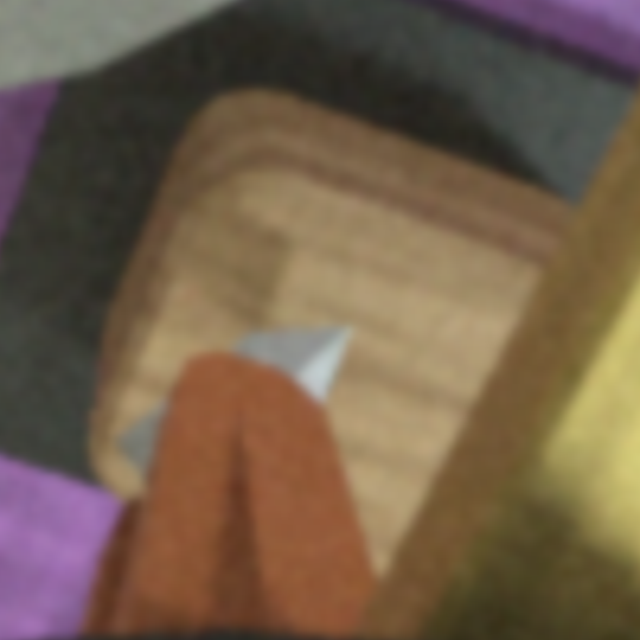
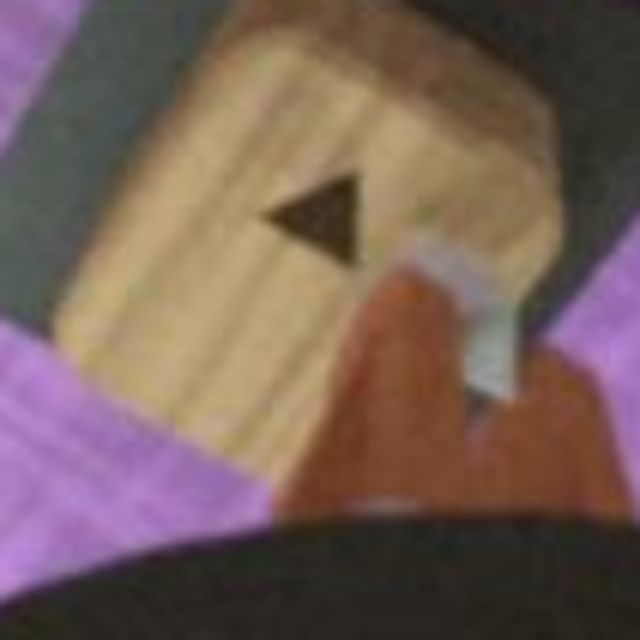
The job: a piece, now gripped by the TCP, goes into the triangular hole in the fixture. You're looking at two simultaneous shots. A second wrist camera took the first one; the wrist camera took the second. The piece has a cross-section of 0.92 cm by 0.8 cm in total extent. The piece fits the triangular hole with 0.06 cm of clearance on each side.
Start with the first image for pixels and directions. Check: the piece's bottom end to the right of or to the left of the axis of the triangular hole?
Right

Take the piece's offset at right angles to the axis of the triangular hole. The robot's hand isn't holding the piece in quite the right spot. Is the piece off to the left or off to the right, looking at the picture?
It's off to the right.

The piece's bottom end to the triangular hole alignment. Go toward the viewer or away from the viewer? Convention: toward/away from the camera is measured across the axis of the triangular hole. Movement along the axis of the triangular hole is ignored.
Away

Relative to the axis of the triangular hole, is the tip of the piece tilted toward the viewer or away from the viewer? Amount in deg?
Can't tell exactly from this view: probably between 2.0° toward and 26.0° away. A closer look or another angle would help.

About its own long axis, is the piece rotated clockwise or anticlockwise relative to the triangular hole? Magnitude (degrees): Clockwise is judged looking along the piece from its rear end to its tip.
Anticlockwise, 4.7°

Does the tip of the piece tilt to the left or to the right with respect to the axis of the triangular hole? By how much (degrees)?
Can't tell exactly from this view: probably between 3.0° right and 32.0° right. I'd look again from closer, or from another side.
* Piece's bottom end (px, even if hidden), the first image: [307, 357]
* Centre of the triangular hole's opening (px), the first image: [280, 406]
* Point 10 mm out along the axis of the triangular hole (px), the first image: [285, 468]
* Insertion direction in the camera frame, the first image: [0.00, -0.40, 0.92]
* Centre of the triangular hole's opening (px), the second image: [324, 220]
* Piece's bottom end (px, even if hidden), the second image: [405, 286]
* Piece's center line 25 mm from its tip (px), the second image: [474, 342]
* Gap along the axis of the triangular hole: 5.8 mm
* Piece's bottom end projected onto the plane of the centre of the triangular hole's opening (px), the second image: [407, 254]
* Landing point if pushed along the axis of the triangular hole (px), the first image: [304, 325]

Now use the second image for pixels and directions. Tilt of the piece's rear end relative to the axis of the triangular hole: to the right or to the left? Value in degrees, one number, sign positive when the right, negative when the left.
11.3
